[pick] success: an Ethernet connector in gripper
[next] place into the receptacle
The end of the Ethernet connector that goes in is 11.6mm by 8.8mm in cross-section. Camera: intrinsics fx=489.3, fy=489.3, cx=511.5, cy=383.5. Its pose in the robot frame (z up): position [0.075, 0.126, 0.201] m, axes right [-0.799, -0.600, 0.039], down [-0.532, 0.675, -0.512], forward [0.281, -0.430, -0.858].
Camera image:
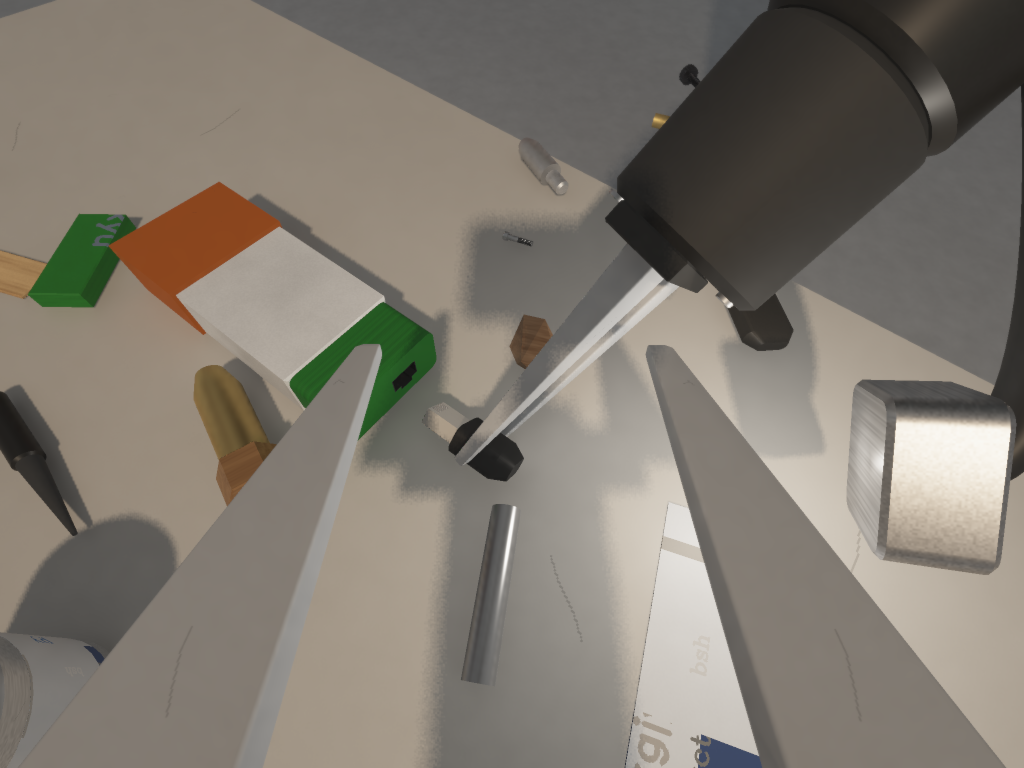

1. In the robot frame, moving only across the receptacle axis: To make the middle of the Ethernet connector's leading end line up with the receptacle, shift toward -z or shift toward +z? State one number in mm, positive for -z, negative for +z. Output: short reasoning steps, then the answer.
Move toward the bottom of the picture ≈ -4.9 mm, along [0.00, 0.95, -0.33]
Move away from the viewer ≈ 1.8 mm, along [0.00, -0.33, -0.95]
z: -4.9 × -0.33 + 1.8 × -0.95 = -0.1 mm
=> 0.1
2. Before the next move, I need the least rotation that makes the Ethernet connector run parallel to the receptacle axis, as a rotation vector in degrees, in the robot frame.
[0, 2, -2]
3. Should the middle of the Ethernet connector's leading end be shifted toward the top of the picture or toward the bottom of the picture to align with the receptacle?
up
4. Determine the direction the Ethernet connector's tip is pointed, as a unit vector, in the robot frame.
[1.00, 0.03, 0.04]
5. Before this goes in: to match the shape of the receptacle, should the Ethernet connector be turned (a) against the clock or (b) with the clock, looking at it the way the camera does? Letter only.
a
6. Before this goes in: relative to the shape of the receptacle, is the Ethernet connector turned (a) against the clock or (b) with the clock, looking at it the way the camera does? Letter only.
b
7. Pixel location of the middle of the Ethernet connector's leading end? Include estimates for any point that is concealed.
[432, 411]
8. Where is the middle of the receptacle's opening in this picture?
[404, 376]
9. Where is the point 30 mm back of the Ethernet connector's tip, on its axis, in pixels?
[494, 455]
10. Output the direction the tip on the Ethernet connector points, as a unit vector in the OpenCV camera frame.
[-0.81, -0.53, 0.24]
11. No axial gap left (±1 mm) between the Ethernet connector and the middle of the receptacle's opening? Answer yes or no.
no
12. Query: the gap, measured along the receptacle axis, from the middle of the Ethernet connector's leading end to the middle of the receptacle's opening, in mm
19.5 mm
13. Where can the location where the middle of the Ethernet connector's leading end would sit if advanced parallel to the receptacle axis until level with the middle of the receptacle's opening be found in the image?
[395, 385]
